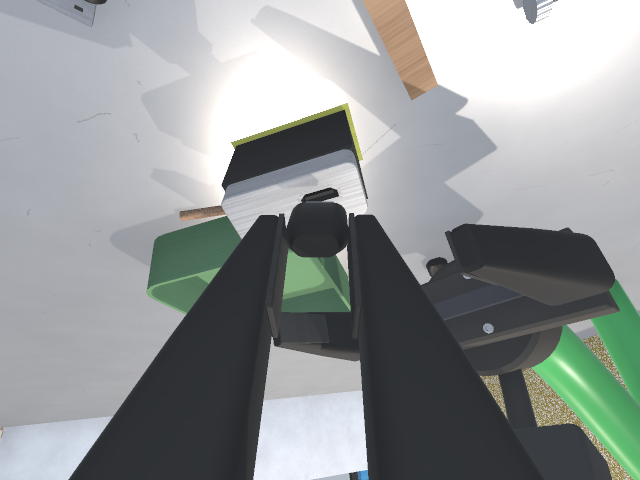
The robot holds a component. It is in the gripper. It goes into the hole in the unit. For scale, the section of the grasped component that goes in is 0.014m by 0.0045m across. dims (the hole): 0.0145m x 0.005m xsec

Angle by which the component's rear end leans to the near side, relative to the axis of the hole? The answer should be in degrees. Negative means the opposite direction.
+16.1

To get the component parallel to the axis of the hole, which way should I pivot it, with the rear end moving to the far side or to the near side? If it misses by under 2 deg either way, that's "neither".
far side

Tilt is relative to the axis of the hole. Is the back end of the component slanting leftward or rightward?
It slants leftward.

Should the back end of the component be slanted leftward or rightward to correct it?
It should be slanted rightward.

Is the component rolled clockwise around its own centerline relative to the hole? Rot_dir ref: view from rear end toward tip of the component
yes

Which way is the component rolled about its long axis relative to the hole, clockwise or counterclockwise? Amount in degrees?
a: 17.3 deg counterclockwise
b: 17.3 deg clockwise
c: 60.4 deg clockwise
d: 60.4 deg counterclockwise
b

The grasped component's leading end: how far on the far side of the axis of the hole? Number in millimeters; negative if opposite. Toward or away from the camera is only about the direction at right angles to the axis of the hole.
0
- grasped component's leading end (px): (319, 207)
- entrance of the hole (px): (319, 196)
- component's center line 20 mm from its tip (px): (317, 228)
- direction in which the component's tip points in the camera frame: [0.04, -0.41, 0.91]
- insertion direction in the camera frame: [-0.02, -0.64, 0.76]
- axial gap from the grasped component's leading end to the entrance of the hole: 7 mm
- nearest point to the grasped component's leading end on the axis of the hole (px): (319, 207)
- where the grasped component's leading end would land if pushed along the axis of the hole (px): (319, 196)
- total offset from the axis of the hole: 0 mm
